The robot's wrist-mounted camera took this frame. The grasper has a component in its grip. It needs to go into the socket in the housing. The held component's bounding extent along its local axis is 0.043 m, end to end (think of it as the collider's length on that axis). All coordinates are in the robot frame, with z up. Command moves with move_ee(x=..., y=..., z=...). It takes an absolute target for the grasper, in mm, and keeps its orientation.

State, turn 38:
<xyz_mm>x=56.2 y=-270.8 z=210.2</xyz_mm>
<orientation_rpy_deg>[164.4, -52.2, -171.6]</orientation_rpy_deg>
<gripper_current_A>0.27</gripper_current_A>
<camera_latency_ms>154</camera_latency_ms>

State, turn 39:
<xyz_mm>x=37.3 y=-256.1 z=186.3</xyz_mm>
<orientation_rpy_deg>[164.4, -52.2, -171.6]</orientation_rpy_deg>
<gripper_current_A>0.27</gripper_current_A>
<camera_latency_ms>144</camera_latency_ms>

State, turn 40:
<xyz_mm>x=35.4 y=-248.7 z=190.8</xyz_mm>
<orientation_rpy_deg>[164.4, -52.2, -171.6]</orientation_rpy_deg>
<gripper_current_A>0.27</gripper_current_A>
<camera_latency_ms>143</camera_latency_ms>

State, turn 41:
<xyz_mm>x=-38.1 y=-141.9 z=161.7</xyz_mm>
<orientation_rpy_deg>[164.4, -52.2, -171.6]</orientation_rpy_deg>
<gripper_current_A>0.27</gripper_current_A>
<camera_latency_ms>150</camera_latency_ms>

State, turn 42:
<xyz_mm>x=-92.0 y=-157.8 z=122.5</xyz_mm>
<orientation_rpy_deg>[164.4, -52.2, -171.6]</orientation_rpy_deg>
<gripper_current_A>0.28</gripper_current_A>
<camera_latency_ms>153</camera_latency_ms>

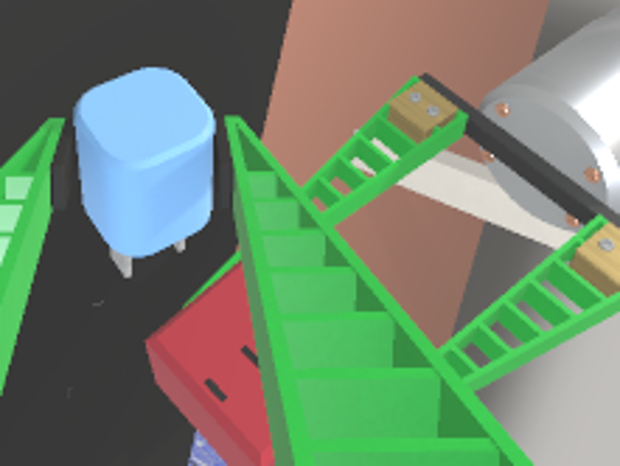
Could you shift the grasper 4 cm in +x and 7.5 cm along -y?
move_ee(x=-52.0, y=-232.8, z=122.5)
